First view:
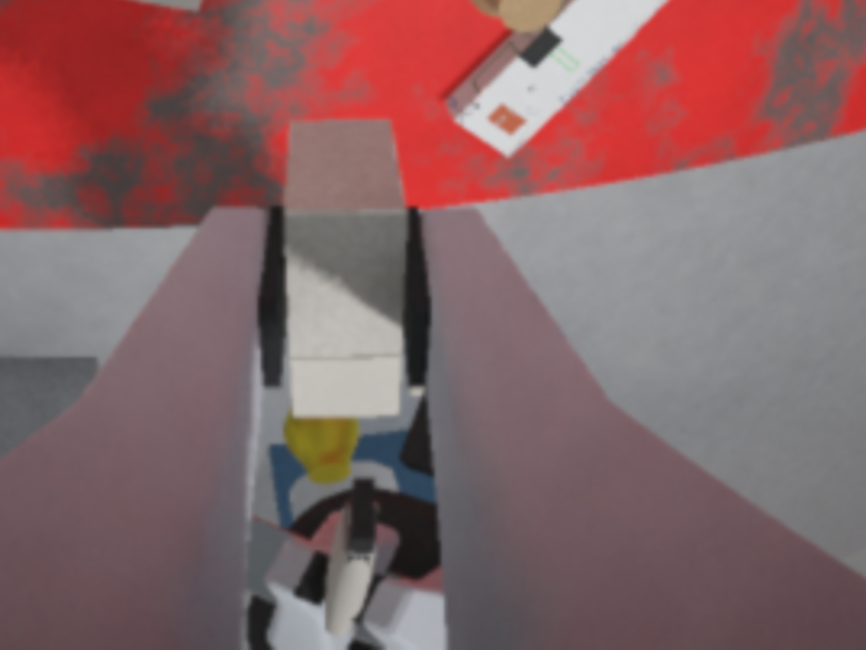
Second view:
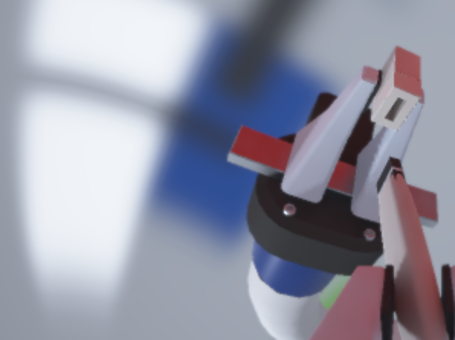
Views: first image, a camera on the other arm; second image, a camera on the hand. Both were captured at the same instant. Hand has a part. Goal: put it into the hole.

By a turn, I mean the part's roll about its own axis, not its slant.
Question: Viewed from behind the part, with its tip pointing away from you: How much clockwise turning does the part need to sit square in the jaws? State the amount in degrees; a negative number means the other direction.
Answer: -26
